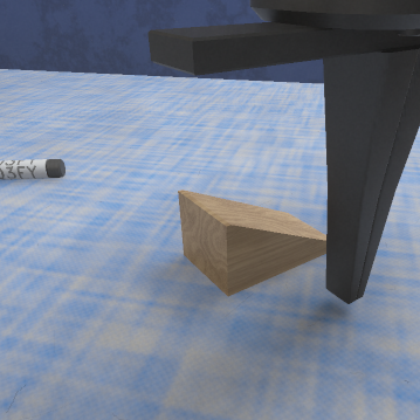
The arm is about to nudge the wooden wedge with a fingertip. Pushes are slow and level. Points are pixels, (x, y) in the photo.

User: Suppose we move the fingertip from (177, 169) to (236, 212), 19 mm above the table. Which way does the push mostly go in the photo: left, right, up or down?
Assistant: right

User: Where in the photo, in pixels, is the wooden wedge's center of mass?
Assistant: (247, 236)

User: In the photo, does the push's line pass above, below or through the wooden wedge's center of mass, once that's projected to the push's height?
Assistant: Through it

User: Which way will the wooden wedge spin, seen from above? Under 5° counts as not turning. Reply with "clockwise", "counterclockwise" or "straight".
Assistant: straight
